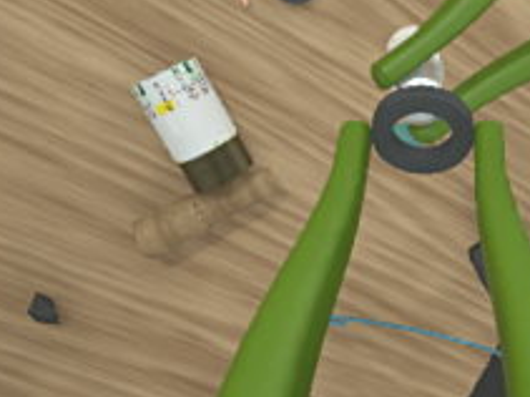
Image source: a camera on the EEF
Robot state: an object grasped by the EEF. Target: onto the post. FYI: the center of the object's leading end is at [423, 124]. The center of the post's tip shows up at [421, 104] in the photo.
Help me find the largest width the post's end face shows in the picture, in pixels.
36
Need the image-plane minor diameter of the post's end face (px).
34
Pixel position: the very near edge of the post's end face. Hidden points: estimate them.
[418, 87]
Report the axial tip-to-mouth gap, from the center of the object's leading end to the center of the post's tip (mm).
12
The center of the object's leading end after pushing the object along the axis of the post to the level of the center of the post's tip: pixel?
[420, 109]
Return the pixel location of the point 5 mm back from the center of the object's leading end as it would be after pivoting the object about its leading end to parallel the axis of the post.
[424, 131]
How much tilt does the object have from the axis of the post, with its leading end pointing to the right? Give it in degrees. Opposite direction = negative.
8
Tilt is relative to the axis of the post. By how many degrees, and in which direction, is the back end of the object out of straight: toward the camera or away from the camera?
19°, away from the camera
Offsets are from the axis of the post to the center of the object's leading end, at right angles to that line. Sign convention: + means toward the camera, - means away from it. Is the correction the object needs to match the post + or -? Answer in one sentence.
The correction is +.
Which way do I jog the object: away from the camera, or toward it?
toward
